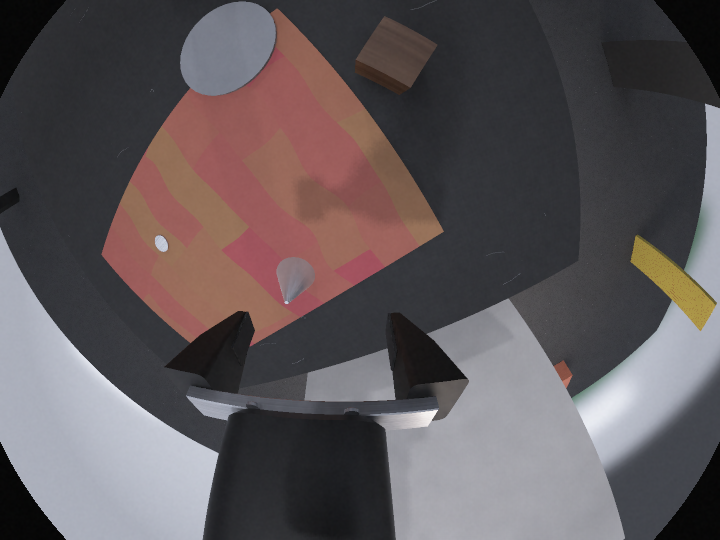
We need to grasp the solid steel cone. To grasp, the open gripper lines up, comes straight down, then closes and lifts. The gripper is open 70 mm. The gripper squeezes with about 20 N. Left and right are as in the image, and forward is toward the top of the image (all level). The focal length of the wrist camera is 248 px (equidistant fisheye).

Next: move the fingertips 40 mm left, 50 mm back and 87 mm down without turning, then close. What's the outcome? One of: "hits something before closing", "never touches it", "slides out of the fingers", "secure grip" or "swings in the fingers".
secure grip

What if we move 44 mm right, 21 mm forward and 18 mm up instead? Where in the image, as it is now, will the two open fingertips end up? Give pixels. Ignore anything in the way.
[329, 316] and [491, 310]

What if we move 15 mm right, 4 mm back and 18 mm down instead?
[285, 304] and [407, 304]

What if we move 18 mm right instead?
[284, 322] and [420, 321]

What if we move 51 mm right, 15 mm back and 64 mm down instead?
[348, 276] and [439, 275]

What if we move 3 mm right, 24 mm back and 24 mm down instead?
[276, 322] and [384, 323]

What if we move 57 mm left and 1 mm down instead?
[172, 315] and [275, 322]

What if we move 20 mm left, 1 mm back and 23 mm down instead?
[235, 294] and [347, 296]

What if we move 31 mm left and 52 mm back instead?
[233, 372] and [332, 379]
